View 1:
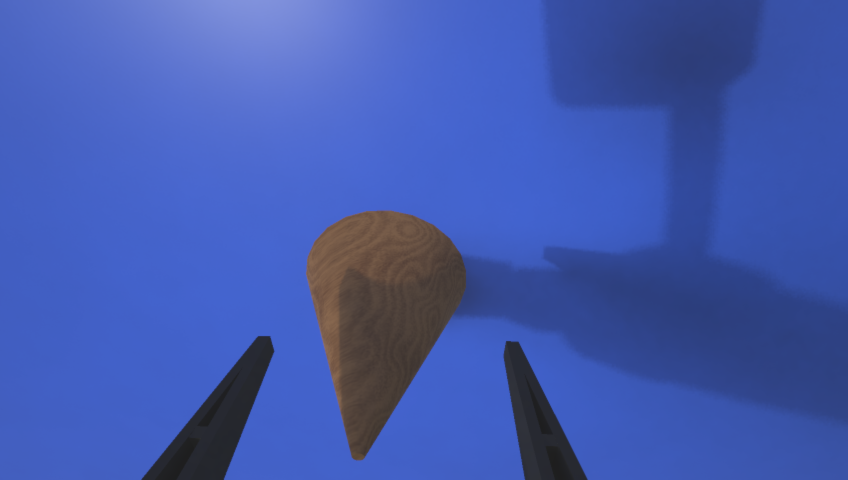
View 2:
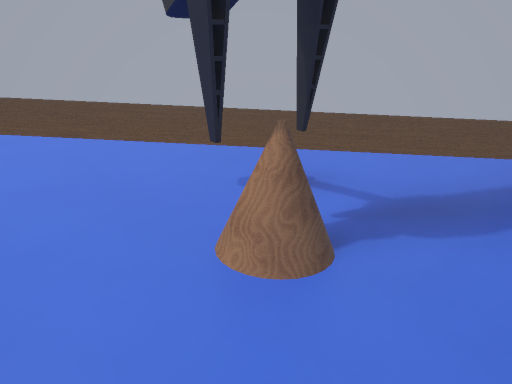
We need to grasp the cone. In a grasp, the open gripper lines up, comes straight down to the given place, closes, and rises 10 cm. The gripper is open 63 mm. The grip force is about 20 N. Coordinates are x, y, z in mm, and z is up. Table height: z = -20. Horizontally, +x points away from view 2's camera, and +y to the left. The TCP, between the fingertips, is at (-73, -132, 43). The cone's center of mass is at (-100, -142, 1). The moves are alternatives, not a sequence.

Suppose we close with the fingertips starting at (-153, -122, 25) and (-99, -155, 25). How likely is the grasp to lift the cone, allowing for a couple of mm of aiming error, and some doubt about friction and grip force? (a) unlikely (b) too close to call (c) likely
a

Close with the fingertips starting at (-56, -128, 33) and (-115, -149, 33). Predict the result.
It's held firmly, and lifts cleanly.

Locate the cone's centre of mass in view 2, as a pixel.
(276, 217)
